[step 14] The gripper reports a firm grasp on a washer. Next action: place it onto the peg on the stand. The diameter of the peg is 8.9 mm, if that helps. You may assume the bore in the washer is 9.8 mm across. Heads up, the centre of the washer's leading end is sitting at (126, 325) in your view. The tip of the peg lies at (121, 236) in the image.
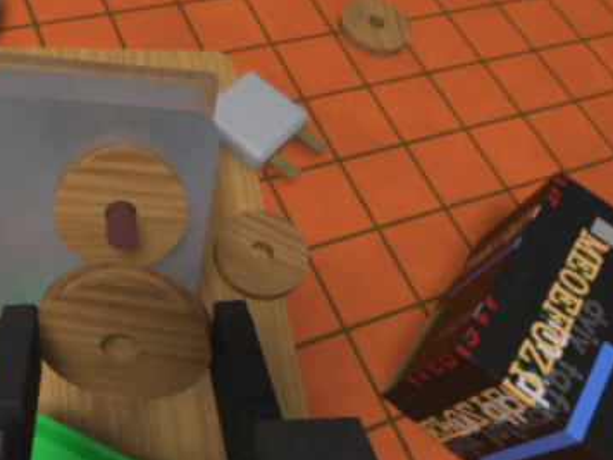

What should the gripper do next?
Swing the washer's tail end 11° right and 10° toward the camera, pivoting on its leading end. Then push it straight on.
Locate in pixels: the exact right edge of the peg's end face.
(137, 235)
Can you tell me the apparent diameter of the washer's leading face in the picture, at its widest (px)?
173
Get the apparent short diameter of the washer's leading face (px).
113
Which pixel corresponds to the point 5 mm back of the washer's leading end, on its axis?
(122, 341)
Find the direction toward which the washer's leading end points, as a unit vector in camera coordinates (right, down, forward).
[0.09, -0.64, 0.76]
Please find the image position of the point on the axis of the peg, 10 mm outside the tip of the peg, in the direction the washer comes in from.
(122, 254)
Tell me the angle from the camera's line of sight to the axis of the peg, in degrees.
31
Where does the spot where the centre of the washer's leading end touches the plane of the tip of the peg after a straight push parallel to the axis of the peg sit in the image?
(122, 236)
